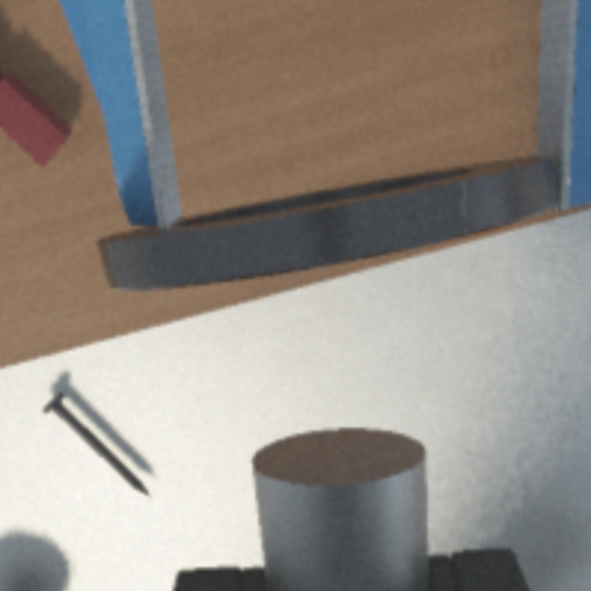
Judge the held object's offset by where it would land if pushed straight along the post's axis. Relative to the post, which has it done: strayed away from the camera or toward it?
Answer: away
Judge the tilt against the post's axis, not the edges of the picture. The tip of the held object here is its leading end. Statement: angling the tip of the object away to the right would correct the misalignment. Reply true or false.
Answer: false
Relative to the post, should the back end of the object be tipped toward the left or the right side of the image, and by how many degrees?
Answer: Toward the right side, 7 degrees
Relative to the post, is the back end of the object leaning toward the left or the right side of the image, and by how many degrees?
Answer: Toward the left side, 7 degrees
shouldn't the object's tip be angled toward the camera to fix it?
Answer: no
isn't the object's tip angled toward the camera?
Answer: yes
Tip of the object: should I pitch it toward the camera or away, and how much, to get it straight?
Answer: Away, 3°
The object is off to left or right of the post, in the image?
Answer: Right
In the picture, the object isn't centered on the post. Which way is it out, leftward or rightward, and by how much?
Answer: Rightward, 0.9 mm
